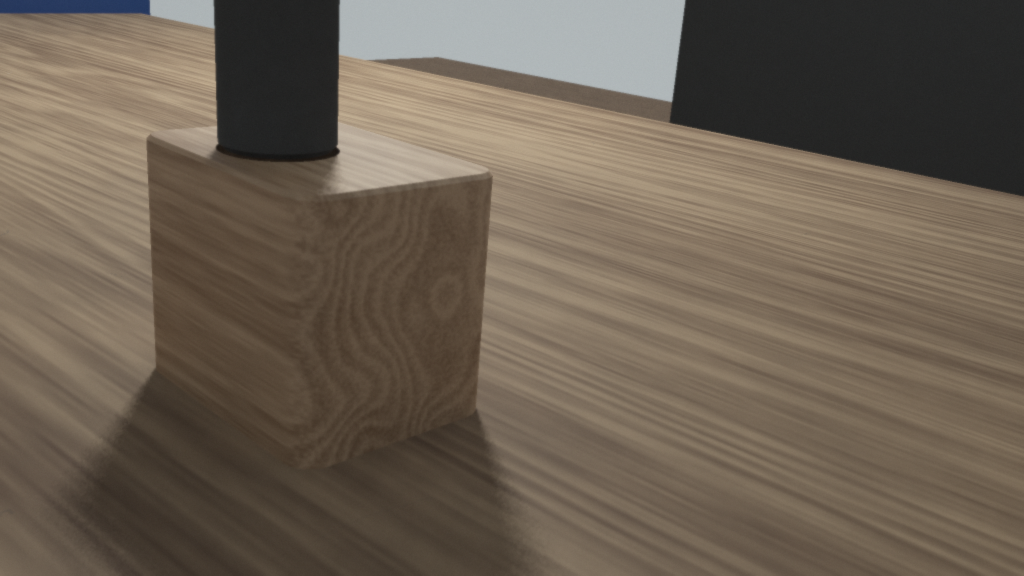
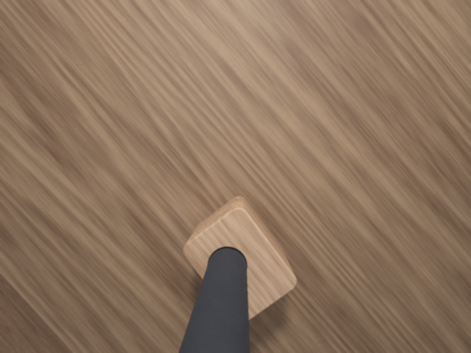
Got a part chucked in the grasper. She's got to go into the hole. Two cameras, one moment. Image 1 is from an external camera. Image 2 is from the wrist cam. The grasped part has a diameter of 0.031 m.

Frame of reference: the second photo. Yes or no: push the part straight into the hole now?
Yes. It's lined up and straight, so guide it straight in.
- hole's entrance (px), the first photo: (278, 148)
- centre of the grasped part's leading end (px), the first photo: (278, 147)
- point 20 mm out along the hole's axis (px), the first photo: (278, 72)
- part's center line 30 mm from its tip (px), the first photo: (277, 31)
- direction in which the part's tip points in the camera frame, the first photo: [-0.07, 0.94, 0.33]
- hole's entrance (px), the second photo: (227, 266)
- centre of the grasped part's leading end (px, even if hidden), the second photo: (227, 266)
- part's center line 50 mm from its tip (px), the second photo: (222, 299)
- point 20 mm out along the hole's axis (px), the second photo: (226, 277)
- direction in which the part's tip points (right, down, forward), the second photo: [0.03, -0.06, 1.00]
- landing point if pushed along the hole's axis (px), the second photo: (227, 266)
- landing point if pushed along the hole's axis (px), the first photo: (278, 148)
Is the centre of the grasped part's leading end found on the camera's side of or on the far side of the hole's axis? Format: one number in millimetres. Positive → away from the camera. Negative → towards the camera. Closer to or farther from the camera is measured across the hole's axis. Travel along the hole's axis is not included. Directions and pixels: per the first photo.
-0.3
